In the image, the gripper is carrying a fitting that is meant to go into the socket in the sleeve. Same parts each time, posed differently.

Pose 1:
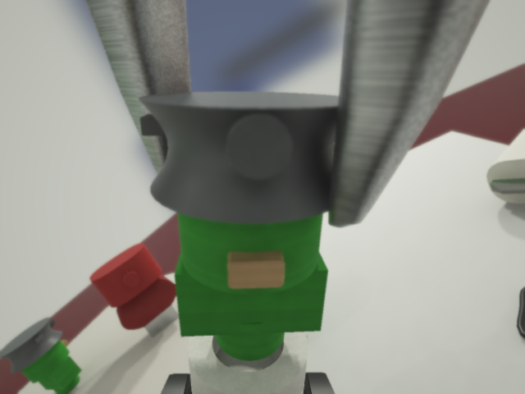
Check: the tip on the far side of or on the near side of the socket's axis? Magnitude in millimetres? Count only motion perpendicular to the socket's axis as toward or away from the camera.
0.0 mm
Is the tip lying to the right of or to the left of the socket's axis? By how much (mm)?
0.4 mm right
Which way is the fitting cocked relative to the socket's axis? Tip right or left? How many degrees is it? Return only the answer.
0.0 deg
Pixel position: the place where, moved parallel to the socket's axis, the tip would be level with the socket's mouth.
(249, 340)
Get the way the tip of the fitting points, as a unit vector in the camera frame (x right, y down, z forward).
[-0.01, 0.92, 0.39]

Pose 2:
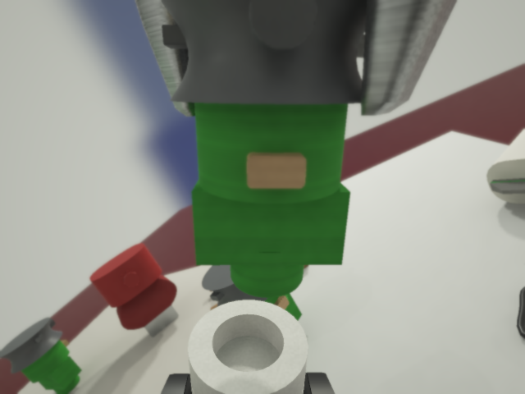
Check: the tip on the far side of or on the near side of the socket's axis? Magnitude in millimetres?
3.0 mm to the far side
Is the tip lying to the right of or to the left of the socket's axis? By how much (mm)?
4.0 mm right
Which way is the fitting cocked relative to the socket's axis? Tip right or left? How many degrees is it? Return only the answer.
0.4 deg right
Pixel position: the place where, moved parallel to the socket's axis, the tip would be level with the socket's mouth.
(264, 331)
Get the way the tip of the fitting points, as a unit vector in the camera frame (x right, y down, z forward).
[-0.01, 0.94, 0.34]
